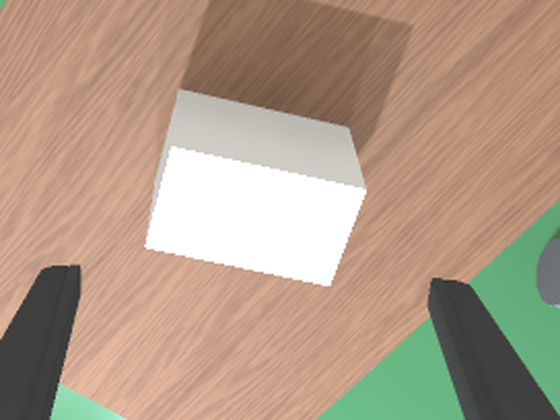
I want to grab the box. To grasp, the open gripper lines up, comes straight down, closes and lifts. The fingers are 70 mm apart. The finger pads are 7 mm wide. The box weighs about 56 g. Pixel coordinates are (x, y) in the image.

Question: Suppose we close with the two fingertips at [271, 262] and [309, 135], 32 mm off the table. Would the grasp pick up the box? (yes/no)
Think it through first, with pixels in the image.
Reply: Way in: clear.
The fingers overlap it by 19 mm from their tips.
Width at the pads: 52 mm
Once gripped, the pads press on it head-on.
Weight: about 56 g
Center of mass: [251, 184], 17 mm horizontally from the middle of where it's gripped
The pads can hold that.
Answer: yes
